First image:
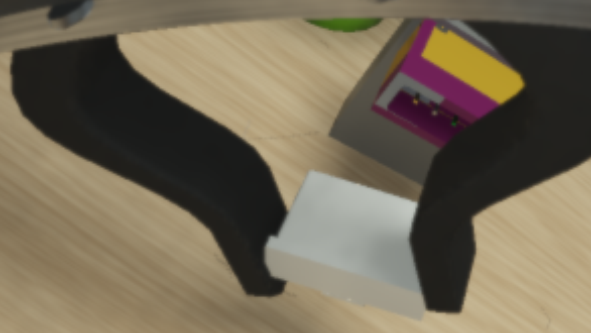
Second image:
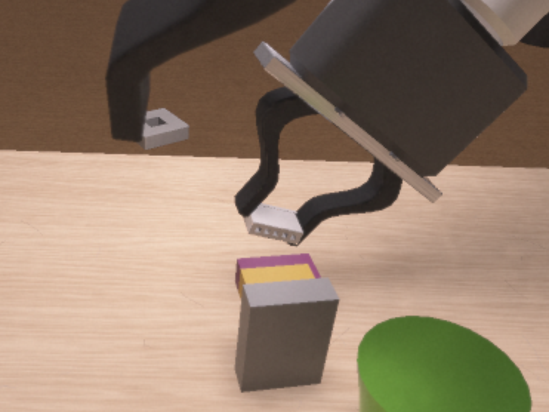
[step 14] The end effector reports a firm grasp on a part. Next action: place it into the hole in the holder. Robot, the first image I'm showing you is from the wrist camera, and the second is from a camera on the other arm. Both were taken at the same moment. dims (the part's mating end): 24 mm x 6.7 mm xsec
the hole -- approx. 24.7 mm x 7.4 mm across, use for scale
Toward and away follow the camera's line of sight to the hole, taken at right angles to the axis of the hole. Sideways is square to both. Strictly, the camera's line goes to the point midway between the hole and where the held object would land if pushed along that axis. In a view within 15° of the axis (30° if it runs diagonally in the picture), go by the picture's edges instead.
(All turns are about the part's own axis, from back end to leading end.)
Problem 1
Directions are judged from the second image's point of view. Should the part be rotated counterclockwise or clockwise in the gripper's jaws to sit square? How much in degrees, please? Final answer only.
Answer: 19.8° clockwise
